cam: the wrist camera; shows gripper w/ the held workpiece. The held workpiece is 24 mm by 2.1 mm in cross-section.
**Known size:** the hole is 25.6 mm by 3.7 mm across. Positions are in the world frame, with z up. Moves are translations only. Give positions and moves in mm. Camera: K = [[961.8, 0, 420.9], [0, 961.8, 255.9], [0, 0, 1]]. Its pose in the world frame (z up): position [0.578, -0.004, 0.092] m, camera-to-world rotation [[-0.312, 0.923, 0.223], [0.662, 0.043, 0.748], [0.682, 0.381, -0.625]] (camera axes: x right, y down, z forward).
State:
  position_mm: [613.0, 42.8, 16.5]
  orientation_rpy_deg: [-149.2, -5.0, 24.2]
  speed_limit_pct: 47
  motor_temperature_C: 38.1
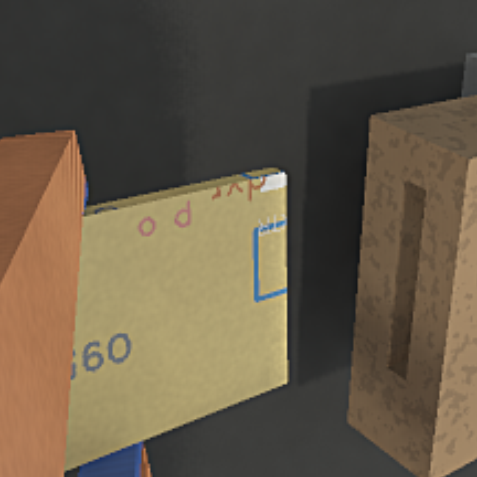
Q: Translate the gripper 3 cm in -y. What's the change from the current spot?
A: [0.0, -30.0, 0.0]
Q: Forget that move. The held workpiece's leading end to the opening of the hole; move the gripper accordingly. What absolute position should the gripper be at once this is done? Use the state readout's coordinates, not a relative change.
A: [612.8, 61.1, 17.4]
